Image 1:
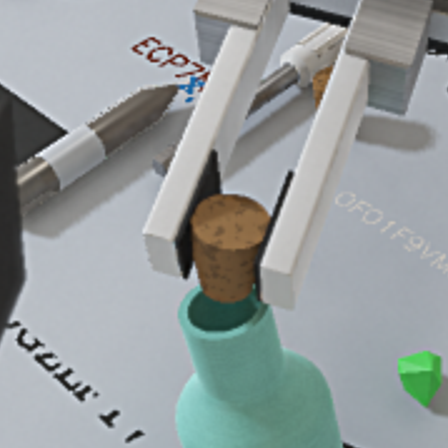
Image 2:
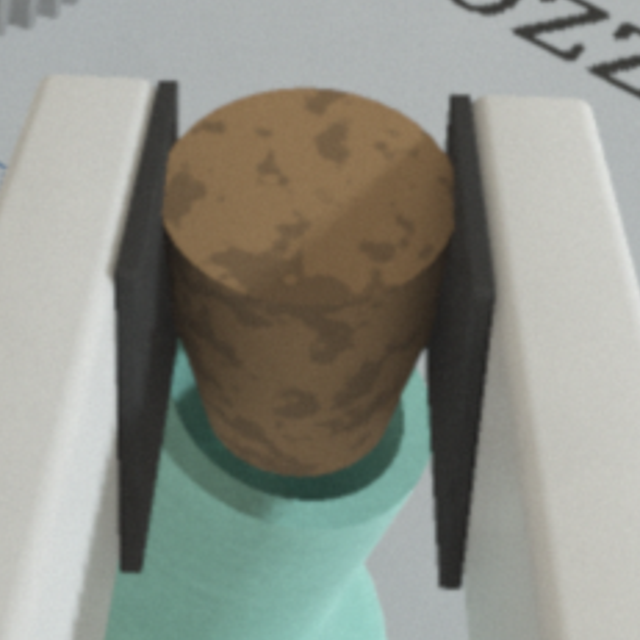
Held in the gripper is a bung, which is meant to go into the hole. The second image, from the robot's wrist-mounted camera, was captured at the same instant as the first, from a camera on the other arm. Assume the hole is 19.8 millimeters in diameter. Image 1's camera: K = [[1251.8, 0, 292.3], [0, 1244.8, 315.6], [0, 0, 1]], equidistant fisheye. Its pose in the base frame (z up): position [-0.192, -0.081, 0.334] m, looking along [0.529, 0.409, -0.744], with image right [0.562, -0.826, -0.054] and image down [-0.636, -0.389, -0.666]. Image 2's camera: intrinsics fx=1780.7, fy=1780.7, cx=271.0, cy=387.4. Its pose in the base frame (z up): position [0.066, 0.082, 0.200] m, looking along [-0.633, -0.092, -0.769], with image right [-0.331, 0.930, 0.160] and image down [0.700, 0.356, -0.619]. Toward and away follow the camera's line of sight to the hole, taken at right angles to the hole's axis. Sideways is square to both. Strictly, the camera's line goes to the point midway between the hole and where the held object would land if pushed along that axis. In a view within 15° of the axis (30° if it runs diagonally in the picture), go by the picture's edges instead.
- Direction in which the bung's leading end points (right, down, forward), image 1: [-0.09, 0.65, 0.75]
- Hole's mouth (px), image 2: x=289, y=396
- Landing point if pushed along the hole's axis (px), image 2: x=279, y=435
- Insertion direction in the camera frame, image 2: [-0.29, 0.56, 0.77]
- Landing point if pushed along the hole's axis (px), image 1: x=230, y=296
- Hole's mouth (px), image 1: x=223, y=306
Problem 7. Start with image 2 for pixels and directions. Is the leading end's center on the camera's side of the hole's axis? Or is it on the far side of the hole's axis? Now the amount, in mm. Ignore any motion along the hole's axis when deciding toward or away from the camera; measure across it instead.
Camera's side, 4.0 mm
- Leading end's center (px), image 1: x=226, y=282
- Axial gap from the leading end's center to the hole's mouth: 5.1 mm
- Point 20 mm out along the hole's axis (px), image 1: x=207, y=250
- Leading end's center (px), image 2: x=298, y=399
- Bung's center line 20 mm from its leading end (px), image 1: x=230, y=229
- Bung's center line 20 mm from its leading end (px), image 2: x=307, y=221
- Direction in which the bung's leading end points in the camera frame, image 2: [-0.02, 0.61, 0.79]
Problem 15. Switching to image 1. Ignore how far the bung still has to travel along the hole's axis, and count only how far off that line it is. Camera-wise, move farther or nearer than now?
Nearer
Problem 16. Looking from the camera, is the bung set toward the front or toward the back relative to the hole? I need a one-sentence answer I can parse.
It is set toward the back.
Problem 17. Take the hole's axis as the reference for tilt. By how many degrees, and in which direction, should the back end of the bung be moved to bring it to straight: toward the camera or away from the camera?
9°, away from the camera
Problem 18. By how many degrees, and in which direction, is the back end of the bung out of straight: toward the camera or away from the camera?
9°, toward the camera
